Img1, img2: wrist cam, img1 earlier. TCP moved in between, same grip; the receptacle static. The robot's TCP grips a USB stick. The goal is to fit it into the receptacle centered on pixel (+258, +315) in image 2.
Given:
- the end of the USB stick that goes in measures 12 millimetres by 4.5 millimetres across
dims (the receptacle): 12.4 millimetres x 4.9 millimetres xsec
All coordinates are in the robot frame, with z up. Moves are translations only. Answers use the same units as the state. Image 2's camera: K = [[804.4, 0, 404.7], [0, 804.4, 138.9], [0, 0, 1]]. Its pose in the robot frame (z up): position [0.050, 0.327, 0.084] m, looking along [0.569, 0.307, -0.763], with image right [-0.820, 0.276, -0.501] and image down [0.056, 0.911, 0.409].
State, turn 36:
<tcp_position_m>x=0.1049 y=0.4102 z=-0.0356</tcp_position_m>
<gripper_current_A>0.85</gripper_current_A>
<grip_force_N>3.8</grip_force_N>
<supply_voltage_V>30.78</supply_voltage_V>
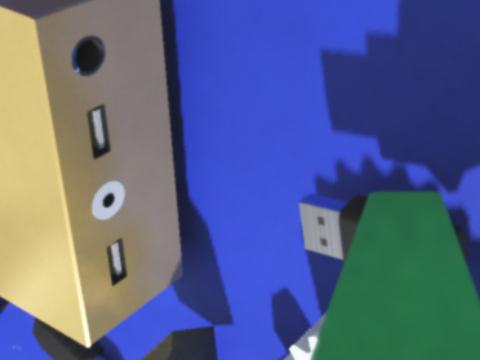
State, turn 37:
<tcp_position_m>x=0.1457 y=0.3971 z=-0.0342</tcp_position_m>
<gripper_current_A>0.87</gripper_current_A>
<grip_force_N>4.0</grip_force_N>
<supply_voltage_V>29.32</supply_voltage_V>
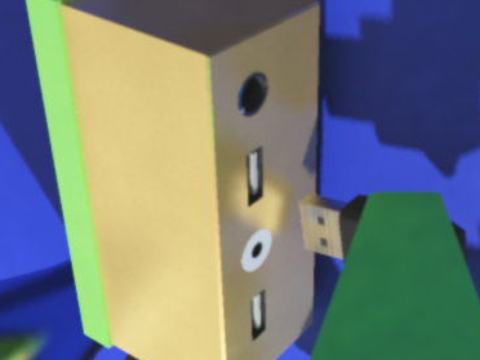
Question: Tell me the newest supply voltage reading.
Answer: 29.32 V

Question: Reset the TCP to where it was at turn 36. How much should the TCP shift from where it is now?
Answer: x=-0.0408 y=0.0131 z=-0.0014
